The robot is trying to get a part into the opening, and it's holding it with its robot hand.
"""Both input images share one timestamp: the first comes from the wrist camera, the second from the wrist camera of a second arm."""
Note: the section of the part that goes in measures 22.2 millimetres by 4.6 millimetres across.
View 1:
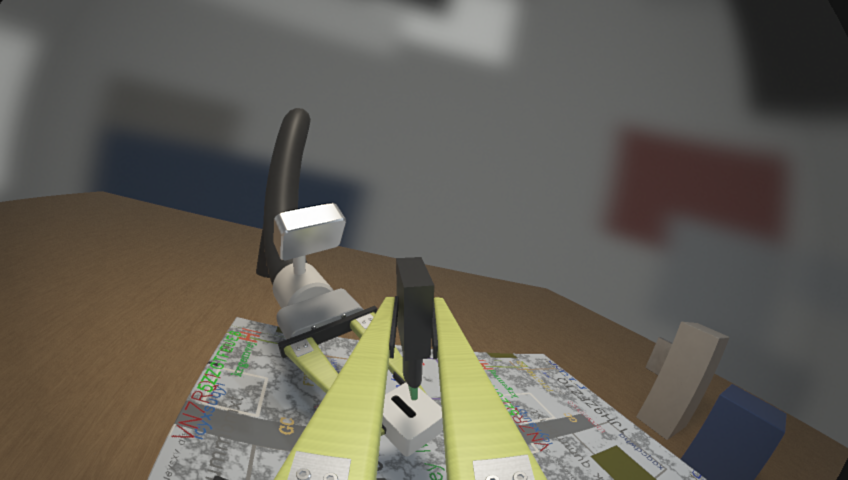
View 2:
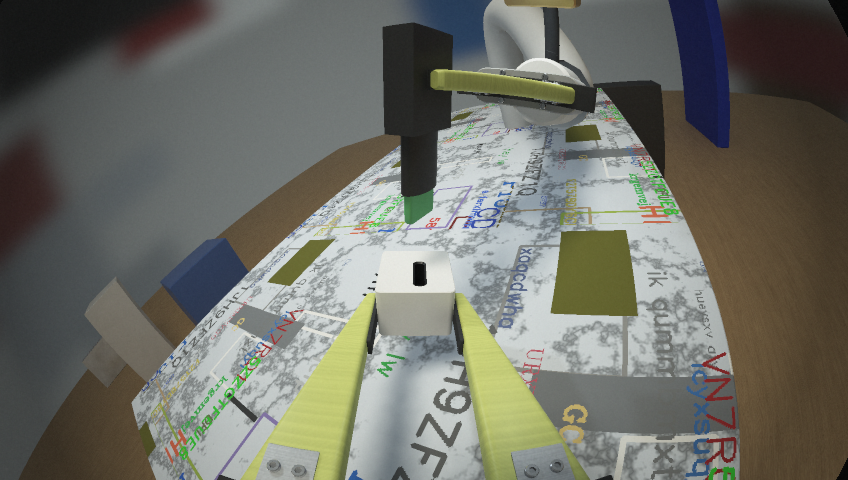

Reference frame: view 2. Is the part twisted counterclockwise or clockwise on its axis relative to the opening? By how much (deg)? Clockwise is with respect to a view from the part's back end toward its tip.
Clockwise, 32°
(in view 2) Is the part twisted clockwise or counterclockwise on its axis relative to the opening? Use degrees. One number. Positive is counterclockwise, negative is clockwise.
-32
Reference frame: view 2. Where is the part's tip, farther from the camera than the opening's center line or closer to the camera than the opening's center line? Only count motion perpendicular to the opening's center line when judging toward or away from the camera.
Farther
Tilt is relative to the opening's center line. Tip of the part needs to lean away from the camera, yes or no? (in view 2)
No
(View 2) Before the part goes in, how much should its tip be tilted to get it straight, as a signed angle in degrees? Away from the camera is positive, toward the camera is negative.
-5°
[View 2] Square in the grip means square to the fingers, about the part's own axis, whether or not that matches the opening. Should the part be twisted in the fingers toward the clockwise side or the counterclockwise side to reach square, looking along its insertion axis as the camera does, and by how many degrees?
the clockwise side, 10 degrees
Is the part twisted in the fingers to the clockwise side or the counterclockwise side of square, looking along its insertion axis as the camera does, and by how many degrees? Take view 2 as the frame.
the counterclockwise side, 10 degrees
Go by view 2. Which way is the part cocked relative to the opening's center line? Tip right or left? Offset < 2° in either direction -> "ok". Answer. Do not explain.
ok
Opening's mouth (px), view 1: (403, 406)
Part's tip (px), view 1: (412, 388)
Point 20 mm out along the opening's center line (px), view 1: (404, 390)
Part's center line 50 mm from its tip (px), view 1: (412, 330)
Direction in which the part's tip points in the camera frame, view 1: [-0.01, 0.93, 0.37]
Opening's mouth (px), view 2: (419, 273)
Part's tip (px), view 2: (419, 215)
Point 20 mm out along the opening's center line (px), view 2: (419, 238)
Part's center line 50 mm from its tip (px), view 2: (420, 114)
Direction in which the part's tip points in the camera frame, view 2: [0.00, 0.86, 0.52]
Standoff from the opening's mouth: 29 mm
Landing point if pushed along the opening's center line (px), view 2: (419, 266)
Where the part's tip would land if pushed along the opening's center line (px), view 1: (409, 412)
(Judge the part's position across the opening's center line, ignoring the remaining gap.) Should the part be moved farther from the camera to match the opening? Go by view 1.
Yes
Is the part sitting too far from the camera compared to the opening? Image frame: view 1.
No
